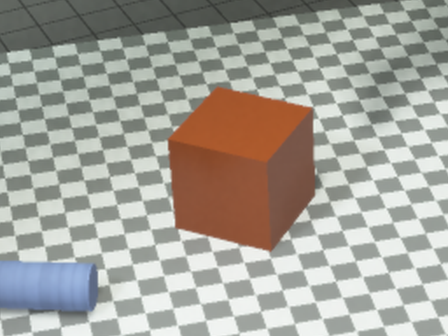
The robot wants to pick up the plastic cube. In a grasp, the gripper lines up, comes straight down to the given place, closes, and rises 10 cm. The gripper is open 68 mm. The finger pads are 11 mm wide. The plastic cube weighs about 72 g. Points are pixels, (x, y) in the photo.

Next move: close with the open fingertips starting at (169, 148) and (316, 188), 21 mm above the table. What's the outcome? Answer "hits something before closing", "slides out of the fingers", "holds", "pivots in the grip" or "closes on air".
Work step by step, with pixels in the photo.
Way in: clear.
The fingers overlap it by 22 mm from their tips.
Width at the pads: 42 mm
Once gripped, the pads press on it head-on.
Weight: about 72 g
Center of mass: (243, 168), 0 mm horizontally from the middle of where it's gripped
The pads can hold that.
Answer: holds
